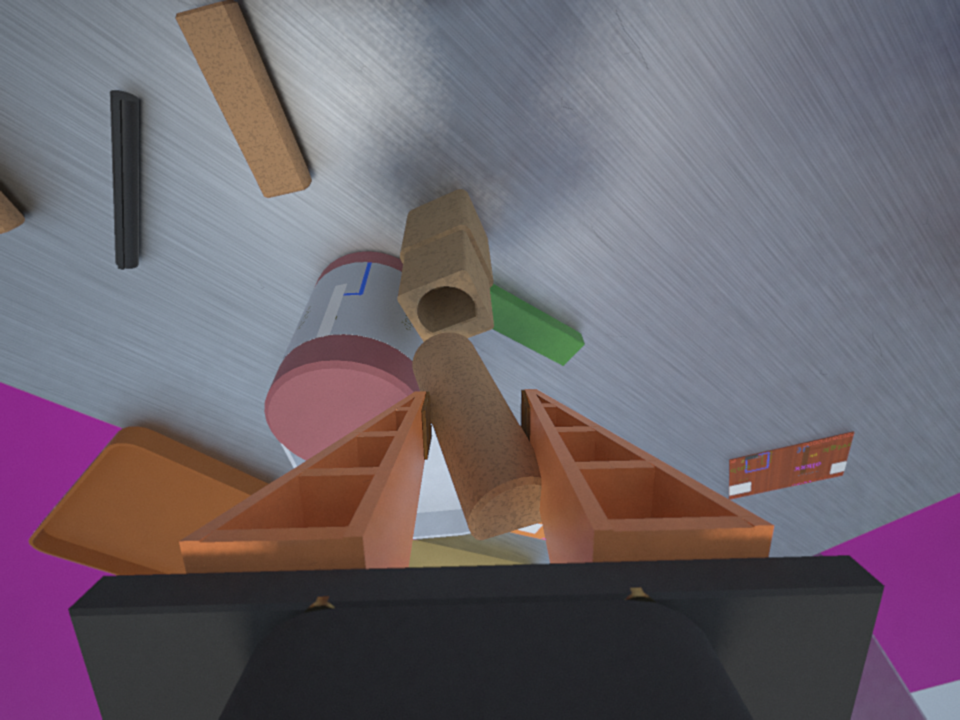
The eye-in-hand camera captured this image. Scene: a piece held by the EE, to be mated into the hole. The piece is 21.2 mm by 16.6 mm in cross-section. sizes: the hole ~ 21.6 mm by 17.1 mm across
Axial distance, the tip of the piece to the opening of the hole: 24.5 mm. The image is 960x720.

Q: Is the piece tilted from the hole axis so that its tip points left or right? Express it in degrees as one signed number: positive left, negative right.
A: +15
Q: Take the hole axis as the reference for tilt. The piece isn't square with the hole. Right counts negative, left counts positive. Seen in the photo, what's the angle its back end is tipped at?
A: -15°
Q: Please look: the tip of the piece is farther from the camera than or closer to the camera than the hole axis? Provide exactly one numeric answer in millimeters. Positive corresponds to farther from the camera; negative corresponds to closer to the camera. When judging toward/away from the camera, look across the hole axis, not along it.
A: +2
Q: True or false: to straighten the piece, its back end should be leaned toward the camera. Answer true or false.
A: false
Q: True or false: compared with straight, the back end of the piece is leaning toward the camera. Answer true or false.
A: true
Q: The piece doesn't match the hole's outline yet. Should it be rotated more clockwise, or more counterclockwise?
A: It should be rotated more counterclockwise.
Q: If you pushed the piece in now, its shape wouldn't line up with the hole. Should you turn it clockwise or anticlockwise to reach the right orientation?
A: Turn it anticlockwise.
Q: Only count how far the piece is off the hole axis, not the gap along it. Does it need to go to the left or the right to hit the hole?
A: right
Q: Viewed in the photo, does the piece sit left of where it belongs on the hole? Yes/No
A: Yes
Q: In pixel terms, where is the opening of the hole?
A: [446, 313]
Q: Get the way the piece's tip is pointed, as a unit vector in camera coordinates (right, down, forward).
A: [-0.31, -0.53, 0.79]
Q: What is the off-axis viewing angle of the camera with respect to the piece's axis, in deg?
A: 36 deg
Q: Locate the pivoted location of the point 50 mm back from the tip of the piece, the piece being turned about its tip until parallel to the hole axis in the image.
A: [440, 489]
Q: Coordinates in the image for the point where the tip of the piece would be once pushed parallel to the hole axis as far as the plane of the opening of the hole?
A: [444, 316]
